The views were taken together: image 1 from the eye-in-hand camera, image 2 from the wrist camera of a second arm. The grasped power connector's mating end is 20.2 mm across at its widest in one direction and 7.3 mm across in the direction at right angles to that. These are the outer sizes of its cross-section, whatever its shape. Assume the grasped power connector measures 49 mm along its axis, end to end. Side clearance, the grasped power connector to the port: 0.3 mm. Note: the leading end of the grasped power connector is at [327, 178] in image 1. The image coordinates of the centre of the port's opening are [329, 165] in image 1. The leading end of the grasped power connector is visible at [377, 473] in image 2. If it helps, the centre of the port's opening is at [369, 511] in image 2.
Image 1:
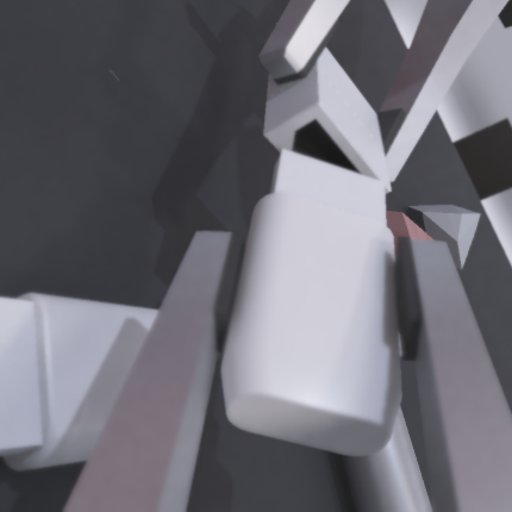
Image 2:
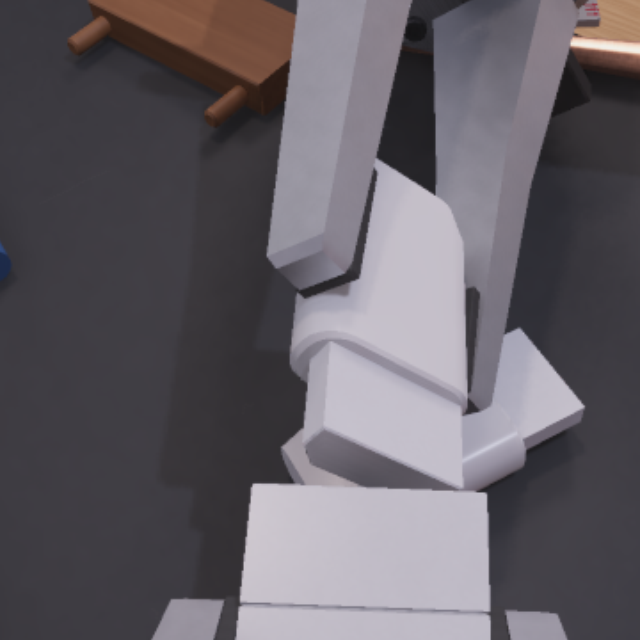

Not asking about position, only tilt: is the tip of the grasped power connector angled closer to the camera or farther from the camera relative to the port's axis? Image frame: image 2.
closer

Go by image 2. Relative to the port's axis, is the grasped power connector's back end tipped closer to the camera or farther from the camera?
farther

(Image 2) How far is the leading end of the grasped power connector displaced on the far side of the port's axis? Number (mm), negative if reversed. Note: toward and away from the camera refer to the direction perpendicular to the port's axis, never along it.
0.3

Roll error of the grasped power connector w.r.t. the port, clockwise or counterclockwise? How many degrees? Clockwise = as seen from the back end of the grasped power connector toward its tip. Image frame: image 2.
35° counterclockwise

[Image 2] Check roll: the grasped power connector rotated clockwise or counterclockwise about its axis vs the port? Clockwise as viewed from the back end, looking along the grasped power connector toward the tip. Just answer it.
counterclockwise
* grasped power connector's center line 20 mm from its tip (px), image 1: [321, 257]
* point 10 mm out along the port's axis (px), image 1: [331, 197]
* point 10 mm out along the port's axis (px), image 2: [372, 436]
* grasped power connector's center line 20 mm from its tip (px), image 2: [382, 345]
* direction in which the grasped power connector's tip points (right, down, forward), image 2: [-0.02, 0.84, -0.55]
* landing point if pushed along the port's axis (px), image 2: [376, 512]
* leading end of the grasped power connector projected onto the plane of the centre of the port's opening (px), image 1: [326, 163]

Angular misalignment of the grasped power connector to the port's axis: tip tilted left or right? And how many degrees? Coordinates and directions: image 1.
5° right
